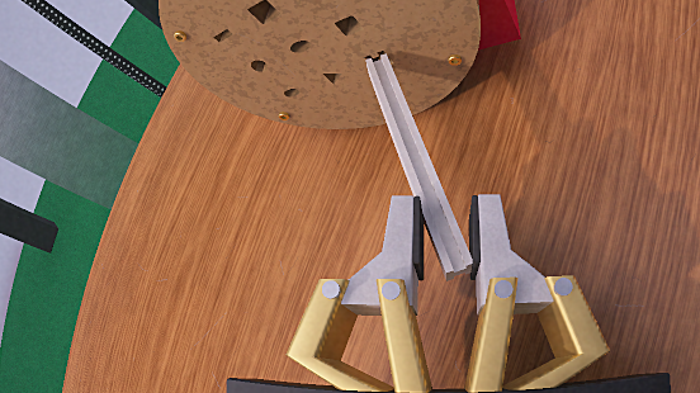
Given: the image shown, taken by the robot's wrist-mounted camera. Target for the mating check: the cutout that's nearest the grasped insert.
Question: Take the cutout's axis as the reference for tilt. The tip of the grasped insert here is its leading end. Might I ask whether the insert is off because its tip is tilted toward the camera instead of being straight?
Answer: No

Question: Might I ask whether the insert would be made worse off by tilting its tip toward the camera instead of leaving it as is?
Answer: No

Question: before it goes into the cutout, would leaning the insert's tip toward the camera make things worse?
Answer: no

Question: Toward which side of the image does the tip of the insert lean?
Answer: Left

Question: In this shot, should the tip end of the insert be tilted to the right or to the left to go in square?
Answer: It should be tilted to the right.

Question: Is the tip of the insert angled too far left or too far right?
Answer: Too far left

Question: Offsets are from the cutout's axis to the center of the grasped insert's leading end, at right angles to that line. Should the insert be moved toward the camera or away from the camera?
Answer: away from the camera

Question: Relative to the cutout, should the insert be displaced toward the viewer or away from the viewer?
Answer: Away from the viewer

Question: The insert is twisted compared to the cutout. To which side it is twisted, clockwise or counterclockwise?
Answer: Clockwise
